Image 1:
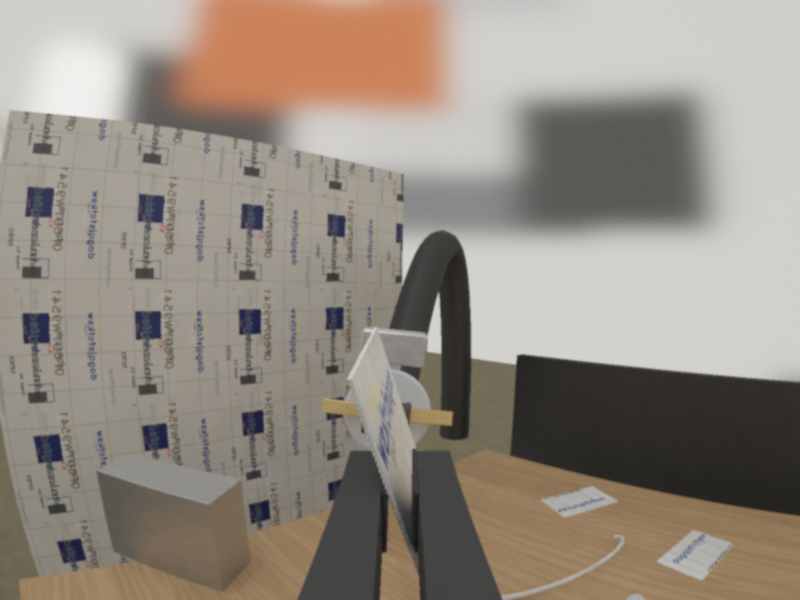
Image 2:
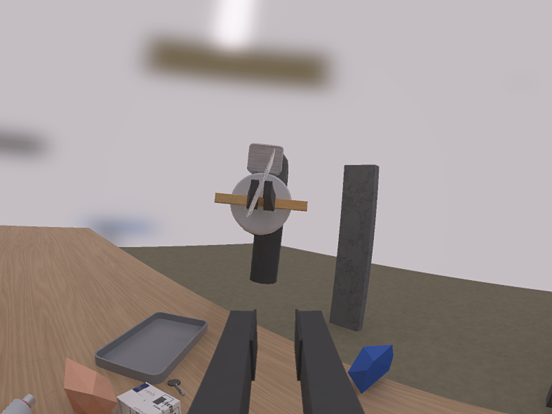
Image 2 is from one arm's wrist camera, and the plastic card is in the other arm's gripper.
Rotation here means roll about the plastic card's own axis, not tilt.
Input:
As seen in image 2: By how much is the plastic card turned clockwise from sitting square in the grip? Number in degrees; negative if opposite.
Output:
17
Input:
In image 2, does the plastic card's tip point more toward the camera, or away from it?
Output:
Toward
